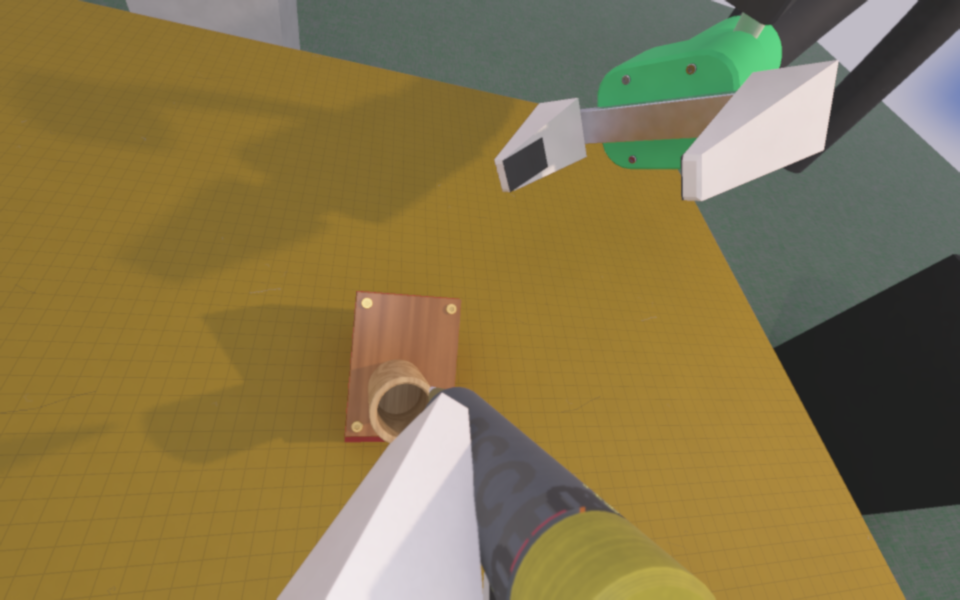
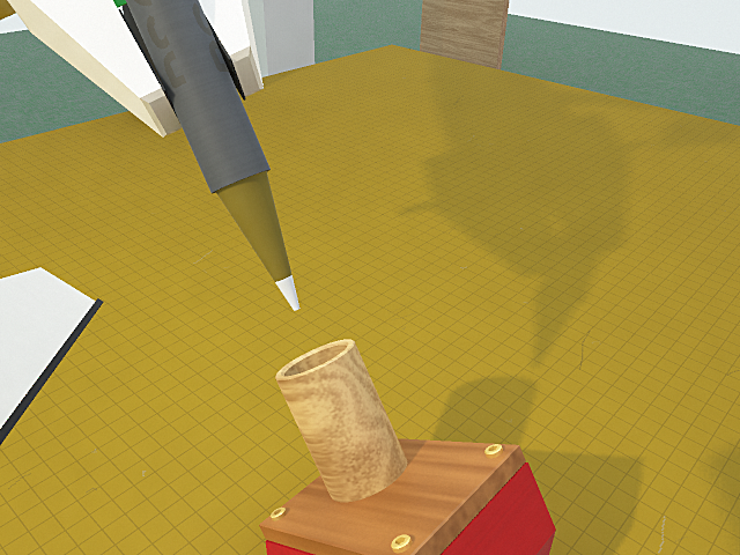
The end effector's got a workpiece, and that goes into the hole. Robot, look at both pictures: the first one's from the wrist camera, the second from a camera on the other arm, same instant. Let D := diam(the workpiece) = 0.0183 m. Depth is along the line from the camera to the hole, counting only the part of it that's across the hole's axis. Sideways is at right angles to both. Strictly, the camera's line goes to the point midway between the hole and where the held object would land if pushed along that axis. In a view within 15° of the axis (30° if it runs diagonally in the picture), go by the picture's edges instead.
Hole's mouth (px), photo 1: (404, 411)
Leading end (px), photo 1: (431, 389)
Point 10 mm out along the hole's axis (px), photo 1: (407, 418)
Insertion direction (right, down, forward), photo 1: [-0.27, -0.01, 0.96]
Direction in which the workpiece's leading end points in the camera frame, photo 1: [-0.27, 0.01, 0.96]
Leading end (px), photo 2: (297, 309)
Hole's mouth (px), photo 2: (314, 358)
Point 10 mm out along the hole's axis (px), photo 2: (302, 330)
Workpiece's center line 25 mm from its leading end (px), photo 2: (263, 231)
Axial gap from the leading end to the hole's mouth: 19.1 mm
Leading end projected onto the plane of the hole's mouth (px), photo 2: (322, 366)
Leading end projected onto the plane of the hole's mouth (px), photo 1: (424, 378)

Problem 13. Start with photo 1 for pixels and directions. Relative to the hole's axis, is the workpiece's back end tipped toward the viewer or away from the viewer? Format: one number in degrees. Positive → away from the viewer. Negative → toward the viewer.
-1

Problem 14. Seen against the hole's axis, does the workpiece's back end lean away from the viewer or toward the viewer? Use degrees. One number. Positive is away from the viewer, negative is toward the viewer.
-1

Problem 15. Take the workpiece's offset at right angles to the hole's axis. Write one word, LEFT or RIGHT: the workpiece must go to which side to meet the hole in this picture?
LEFT

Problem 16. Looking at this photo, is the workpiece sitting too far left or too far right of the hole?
It's sitting too far right.

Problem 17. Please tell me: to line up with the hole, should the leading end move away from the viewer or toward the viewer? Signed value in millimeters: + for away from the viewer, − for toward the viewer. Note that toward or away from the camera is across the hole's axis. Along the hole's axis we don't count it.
+8.3

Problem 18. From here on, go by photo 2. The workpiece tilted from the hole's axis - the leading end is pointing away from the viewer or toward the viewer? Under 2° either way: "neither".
neither

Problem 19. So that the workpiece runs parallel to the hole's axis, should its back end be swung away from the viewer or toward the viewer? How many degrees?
Away, 1°

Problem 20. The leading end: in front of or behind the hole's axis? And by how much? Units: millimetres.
In front, 15.2 mm

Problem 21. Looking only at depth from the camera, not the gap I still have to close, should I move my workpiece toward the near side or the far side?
Toward the far side.
